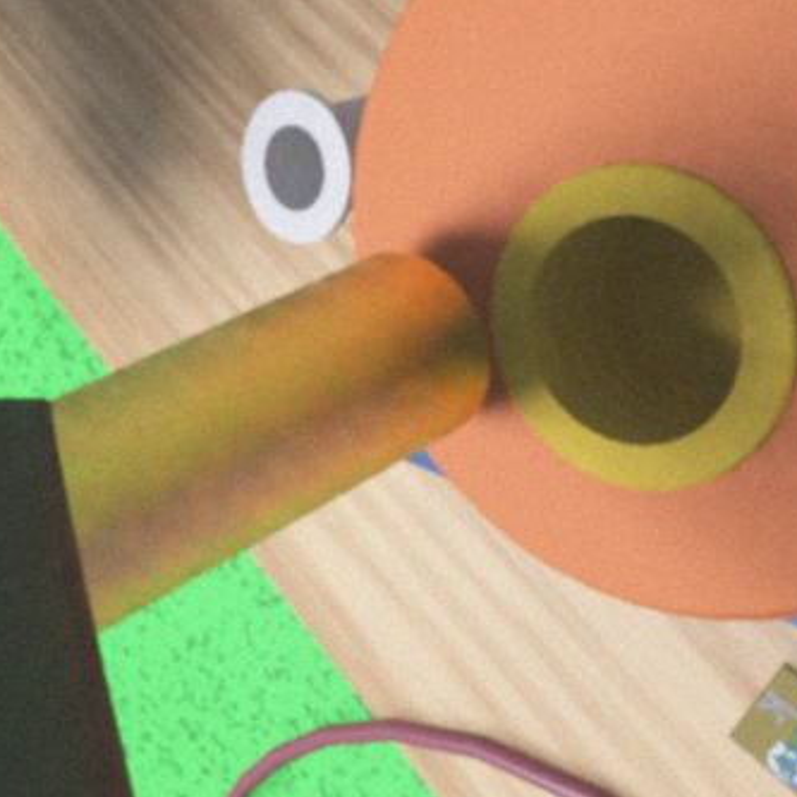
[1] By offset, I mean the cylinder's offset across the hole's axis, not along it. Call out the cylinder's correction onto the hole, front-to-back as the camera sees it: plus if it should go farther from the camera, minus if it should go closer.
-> -26.8 mm

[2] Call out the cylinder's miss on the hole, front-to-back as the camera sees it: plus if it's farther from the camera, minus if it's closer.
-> +26.8 mm

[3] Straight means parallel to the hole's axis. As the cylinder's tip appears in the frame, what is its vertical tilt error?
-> Tip tilted up

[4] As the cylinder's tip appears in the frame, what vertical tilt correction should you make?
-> Tip tilted down
